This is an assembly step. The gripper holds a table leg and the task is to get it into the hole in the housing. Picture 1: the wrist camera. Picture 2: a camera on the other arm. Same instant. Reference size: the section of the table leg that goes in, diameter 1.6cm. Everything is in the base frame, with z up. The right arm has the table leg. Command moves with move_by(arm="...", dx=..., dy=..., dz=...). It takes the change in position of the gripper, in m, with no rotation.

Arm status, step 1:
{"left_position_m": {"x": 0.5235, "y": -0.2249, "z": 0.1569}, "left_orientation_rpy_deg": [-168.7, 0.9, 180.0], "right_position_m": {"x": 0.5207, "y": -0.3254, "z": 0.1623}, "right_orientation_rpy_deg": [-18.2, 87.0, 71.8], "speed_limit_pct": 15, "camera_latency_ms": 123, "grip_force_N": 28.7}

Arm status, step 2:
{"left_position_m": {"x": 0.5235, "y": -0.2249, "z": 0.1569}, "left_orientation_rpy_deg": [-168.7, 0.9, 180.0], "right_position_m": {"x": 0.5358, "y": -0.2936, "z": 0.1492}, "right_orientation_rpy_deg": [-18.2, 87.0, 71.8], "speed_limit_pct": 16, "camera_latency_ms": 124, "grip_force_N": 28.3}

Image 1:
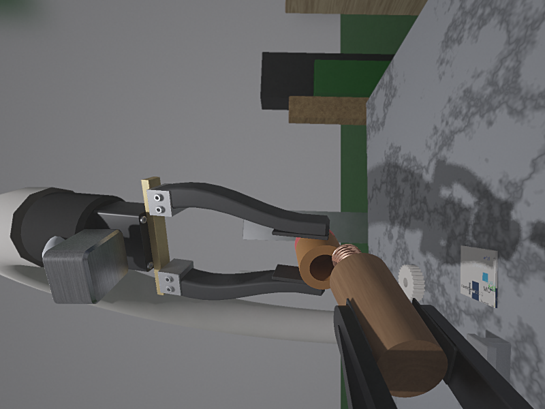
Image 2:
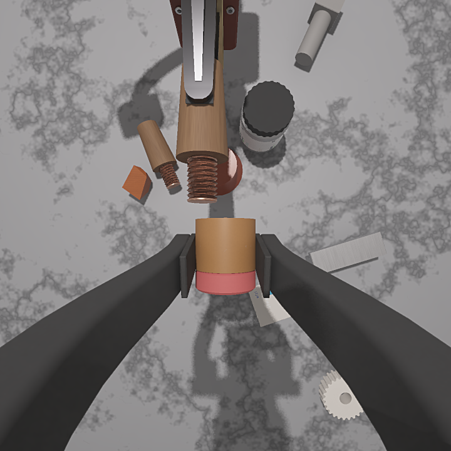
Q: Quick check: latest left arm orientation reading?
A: [-168.7, 0.9, 180.0]
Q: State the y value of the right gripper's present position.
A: -0.2936
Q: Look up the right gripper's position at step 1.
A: {"x": 0.5207, "y": -0.3254, "z": 0.1623}
